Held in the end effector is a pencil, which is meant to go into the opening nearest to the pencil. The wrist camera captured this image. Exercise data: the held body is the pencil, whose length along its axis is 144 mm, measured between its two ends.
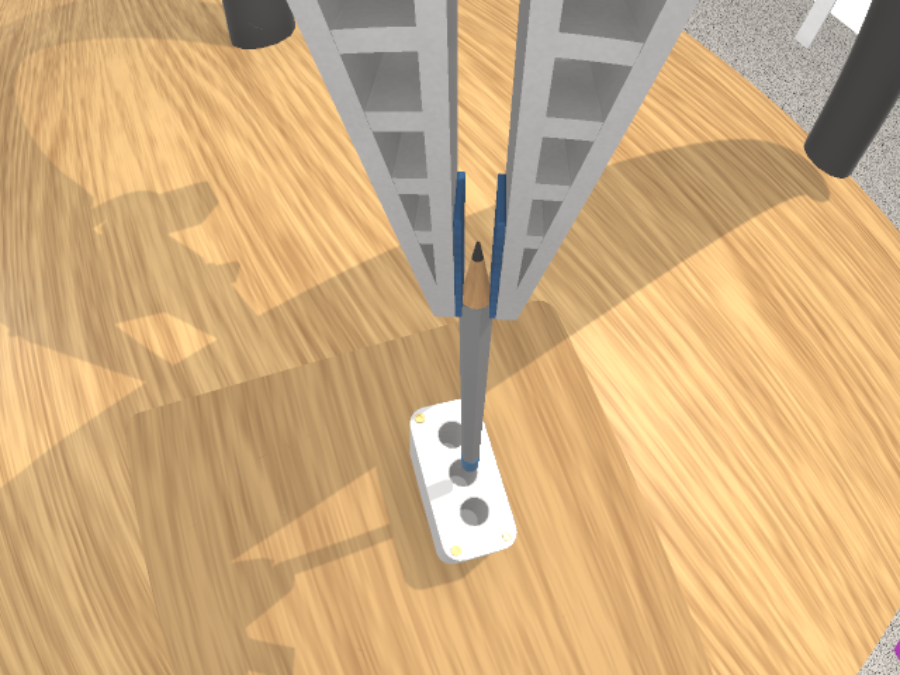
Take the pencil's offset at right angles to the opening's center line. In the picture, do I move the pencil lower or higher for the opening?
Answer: Move it higher in the picture.

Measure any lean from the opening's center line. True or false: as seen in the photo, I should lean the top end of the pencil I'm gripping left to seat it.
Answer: False

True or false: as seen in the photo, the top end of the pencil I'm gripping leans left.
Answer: True

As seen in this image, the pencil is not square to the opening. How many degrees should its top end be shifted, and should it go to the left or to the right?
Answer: 6 degrees, to the right

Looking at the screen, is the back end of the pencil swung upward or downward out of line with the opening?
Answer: upward
